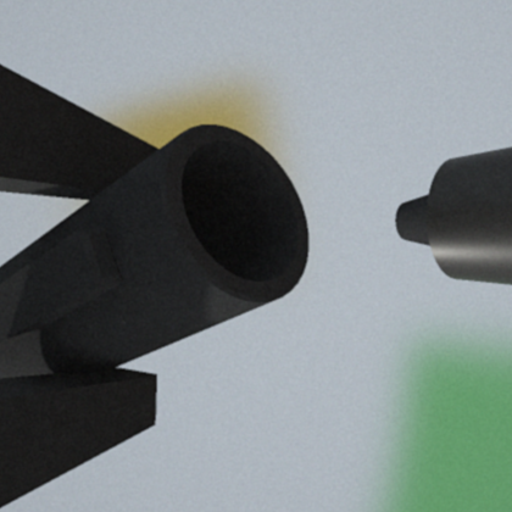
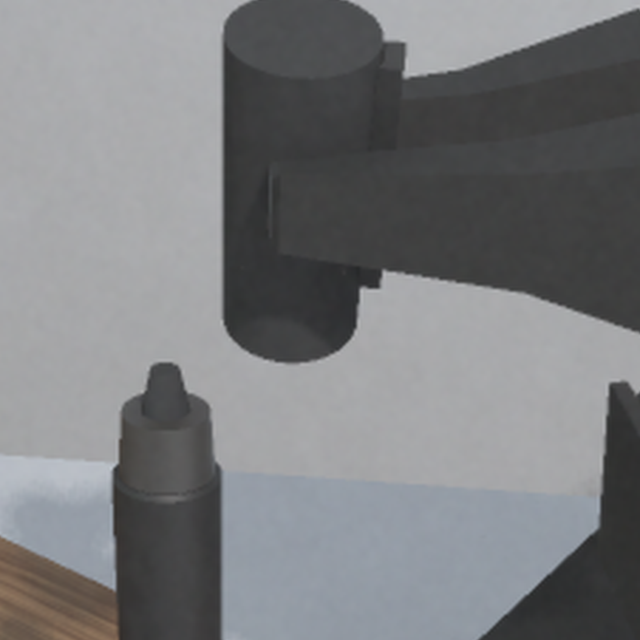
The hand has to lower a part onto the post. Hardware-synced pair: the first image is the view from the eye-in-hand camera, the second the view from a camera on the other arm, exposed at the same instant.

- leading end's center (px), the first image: (244, 210)
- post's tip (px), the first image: (405, 221)
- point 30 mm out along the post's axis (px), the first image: (198, 230)
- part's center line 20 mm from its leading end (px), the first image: (114, 283)
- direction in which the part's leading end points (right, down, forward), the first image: [0.74, -0.31, -0.60]
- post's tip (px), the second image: (165, 368)
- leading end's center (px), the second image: (290, 318)
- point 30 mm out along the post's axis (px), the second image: (159, 115)
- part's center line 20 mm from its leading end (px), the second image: (296, 177)
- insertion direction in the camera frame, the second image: [-0.03, 0.87, 0.49]
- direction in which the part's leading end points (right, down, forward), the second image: [-0.04, 0.67, 0.74]
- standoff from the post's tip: 0.62 cm
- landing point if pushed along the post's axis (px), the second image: (288, 367)
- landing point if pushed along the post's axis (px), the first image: (301, 206)

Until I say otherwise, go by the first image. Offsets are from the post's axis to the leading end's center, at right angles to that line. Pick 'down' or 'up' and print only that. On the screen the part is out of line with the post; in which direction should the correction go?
down

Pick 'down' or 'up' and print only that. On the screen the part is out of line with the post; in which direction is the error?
up

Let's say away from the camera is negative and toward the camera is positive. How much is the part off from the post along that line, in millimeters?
+14.5 mm

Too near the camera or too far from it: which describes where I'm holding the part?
Too near the camera.

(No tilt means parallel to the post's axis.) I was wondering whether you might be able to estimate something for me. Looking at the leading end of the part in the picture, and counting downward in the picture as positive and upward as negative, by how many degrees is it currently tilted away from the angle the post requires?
-19°

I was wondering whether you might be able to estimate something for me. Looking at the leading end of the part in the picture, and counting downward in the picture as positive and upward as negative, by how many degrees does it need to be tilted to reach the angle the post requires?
+19°
